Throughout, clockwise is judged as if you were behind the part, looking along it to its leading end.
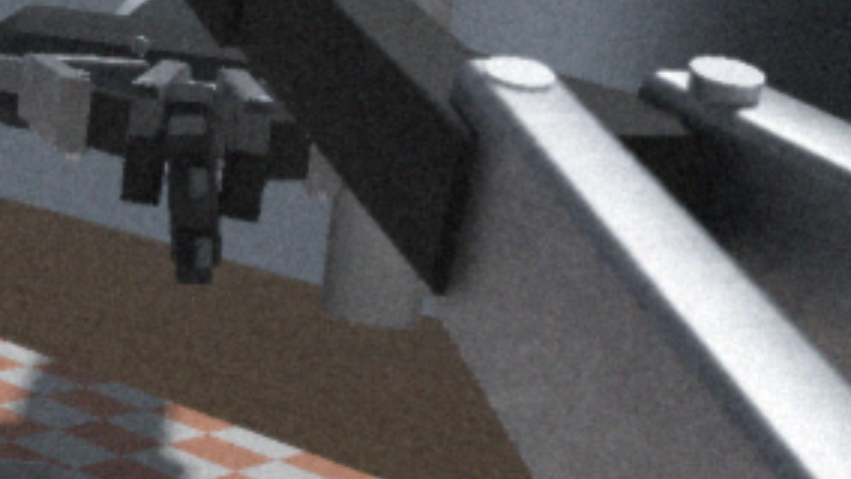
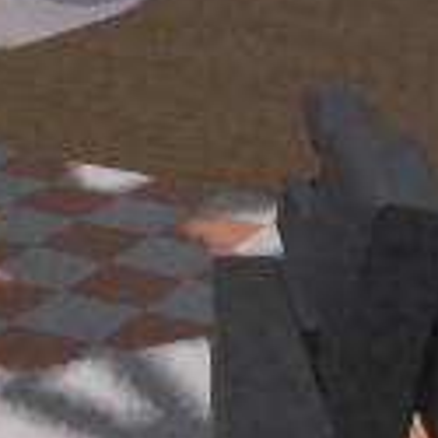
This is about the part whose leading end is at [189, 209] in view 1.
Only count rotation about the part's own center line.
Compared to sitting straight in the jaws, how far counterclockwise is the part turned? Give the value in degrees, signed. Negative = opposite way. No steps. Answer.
-10
